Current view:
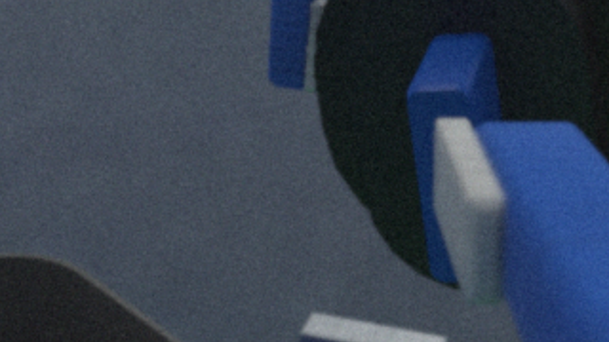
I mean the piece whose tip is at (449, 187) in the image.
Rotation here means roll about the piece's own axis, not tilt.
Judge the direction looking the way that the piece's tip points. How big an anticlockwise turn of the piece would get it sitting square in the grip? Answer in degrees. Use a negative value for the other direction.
10
